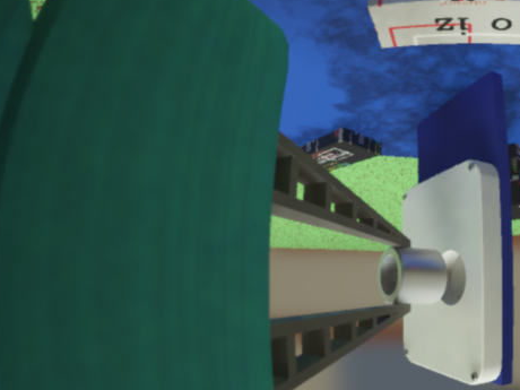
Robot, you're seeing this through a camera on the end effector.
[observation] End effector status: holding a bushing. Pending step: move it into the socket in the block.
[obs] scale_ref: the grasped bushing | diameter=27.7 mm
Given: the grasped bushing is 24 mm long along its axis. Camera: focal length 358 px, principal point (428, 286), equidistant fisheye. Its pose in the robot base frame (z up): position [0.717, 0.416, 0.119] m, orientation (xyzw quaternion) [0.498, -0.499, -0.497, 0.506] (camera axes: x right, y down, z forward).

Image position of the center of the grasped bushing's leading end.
(431, 276)

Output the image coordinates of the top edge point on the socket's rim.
(449, 250)

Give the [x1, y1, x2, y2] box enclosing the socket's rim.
[435, 250, 466, 305]

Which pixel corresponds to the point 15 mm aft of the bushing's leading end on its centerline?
(405, 275)

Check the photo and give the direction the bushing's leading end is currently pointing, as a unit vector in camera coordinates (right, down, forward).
[0.84, 0.01, 0.54]

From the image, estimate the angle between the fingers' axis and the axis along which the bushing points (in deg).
42

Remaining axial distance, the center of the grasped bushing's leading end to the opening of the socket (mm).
12 mm

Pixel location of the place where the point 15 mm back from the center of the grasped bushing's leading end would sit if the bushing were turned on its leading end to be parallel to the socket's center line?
(405, 276)

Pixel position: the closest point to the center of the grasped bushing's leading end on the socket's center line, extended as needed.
(429, 278)

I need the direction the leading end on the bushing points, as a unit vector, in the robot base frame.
[-0.53, -0.85, 0.02]

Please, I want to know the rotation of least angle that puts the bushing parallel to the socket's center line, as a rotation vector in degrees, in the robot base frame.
[1, -1, 2]

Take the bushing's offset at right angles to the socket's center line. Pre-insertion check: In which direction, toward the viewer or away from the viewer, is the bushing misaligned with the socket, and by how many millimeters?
Toward the viewer, 2 mm

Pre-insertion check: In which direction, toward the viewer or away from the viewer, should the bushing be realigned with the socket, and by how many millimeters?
Away from the viewer, 2 mm

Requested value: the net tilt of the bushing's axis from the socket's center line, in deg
3
